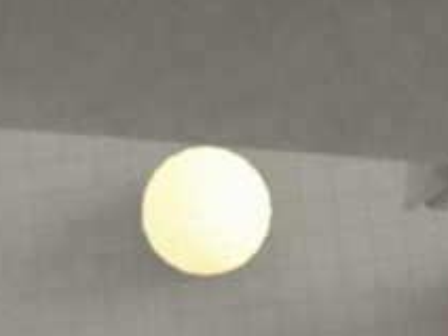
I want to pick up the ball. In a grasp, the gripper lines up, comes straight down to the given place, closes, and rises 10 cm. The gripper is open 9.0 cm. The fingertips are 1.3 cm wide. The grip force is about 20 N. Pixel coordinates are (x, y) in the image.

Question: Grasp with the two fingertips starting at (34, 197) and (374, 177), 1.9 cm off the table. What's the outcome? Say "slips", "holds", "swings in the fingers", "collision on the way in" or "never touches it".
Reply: holds
